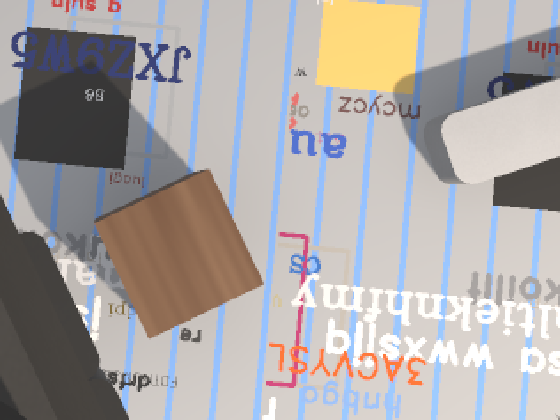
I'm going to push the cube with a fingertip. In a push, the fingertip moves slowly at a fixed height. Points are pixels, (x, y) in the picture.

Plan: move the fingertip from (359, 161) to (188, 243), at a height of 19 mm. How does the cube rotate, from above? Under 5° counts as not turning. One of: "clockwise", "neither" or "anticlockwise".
neither
